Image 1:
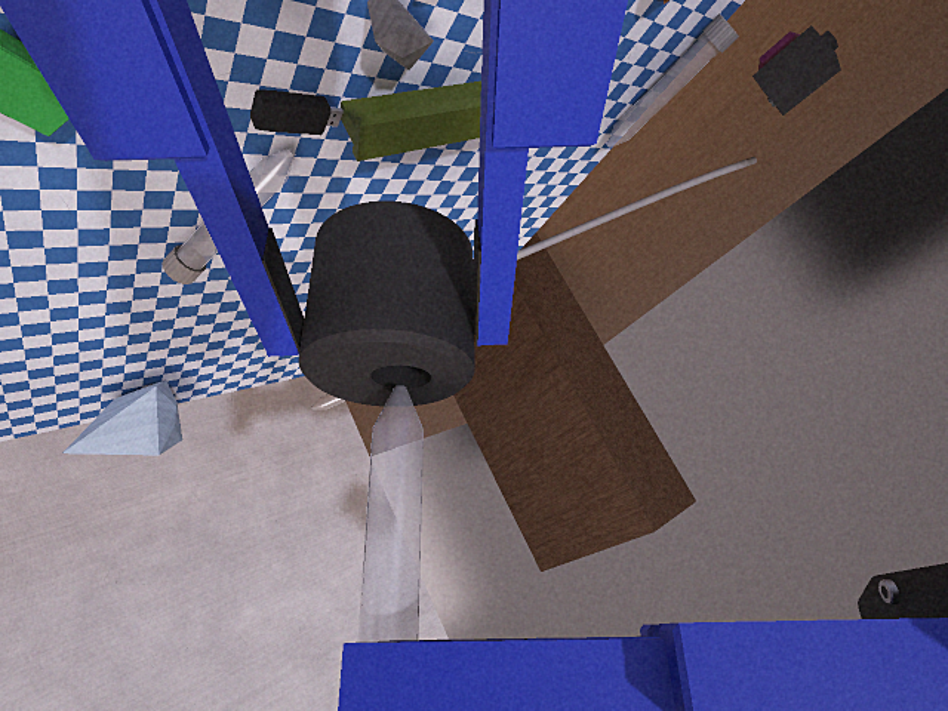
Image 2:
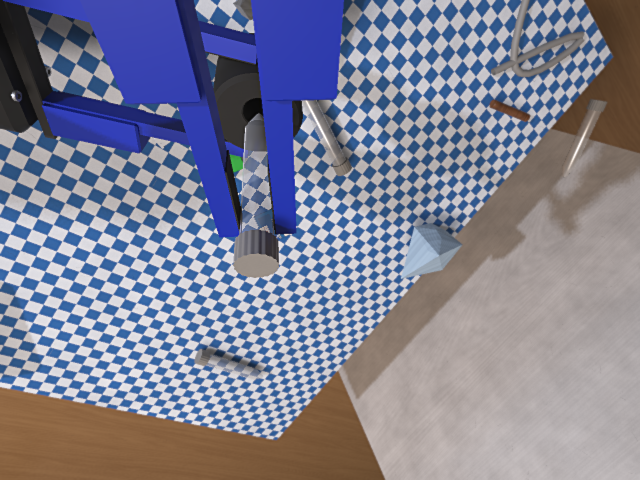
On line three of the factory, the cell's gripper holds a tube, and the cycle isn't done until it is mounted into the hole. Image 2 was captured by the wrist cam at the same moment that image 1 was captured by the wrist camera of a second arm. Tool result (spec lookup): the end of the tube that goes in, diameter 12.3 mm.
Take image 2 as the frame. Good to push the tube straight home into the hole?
Yes. It's lined up and straight, so slide it straight in.
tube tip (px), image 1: (400, 388)
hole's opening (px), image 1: (401, 379)
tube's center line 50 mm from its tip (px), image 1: (389, 608)
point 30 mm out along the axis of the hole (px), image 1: (395, 499)
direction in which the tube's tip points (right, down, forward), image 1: [-0.02, -0.90, 0.45]
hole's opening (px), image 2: (259, 113)
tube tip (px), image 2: (259, 116)
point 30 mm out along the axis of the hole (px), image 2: (258, 156)
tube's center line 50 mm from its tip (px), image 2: (257, 195)
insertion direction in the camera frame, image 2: [-0.09, -0.81, 0.58]
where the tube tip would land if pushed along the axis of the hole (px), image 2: (259, 113)
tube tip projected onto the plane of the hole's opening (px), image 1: (400, 379)
